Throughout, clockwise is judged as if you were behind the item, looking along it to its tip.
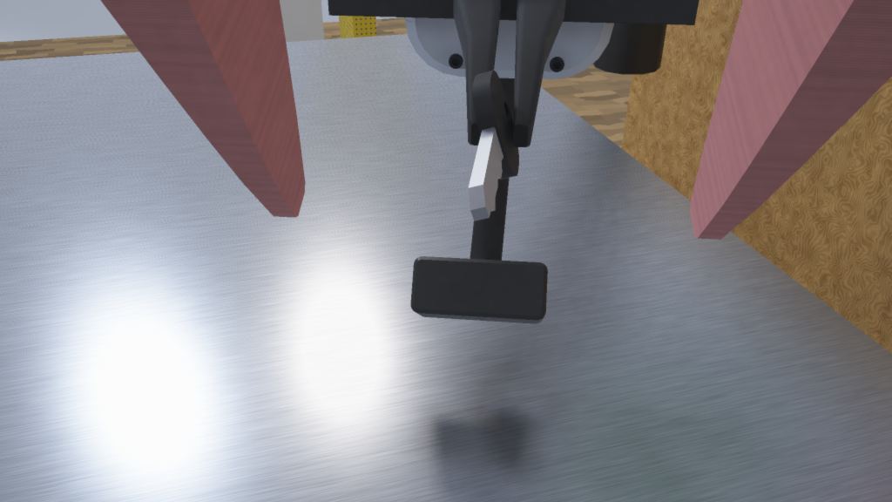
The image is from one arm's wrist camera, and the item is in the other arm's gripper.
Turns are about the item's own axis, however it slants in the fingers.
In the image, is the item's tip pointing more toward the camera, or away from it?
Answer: Toward
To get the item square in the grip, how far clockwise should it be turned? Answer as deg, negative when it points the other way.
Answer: -18
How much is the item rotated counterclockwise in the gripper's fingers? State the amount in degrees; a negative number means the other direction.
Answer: -18
